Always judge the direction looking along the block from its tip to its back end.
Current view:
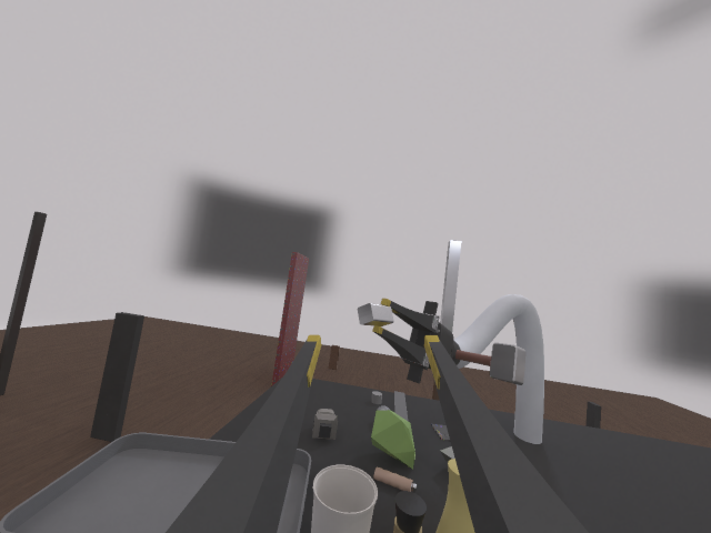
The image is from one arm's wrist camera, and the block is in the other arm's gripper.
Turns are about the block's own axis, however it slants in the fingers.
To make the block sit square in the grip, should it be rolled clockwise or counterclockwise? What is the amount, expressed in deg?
Clockwise, 25°
